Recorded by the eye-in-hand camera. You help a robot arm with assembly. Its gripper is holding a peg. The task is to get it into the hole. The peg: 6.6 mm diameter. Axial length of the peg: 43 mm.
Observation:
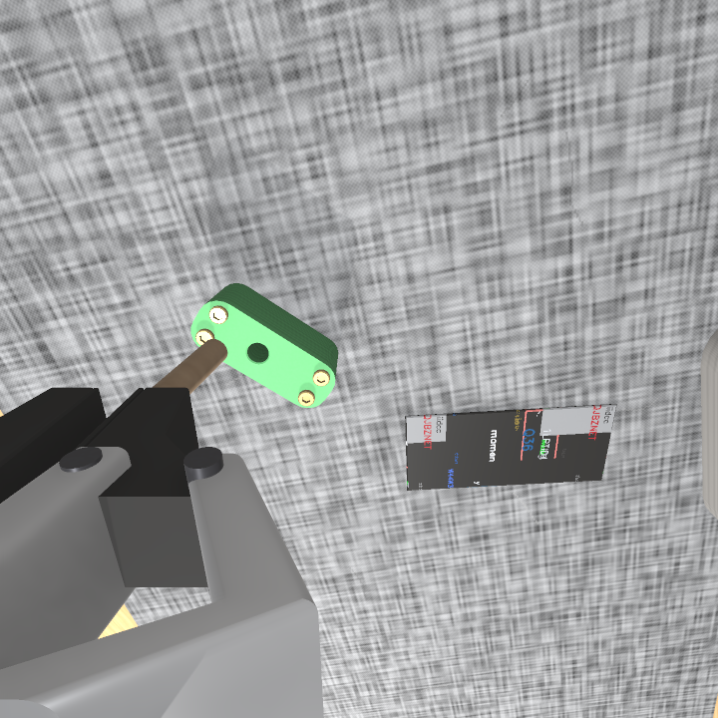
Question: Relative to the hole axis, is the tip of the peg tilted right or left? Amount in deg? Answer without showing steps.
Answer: right, 10°

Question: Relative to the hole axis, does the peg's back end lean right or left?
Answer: left

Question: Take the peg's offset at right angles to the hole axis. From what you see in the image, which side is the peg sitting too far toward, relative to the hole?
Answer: The left

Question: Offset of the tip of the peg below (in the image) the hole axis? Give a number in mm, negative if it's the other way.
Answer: -10

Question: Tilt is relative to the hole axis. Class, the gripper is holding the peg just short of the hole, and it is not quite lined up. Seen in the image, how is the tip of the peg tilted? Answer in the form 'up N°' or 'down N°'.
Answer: up 3°

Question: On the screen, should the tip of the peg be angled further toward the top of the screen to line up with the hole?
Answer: No
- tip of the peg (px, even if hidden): (217, 348)
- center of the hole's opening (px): (257, 353)
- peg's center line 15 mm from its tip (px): (187, 376)
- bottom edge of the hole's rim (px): (258, 363)
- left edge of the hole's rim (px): (247, 353)
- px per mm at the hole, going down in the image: 2.9
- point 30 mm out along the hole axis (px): (231, 399)
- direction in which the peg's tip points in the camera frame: [0.17, -0.45, 0.88]
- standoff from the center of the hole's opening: 20 mm
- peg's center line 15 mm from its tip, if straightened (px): (197, 373)
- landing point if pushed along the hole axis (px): (237, 323)
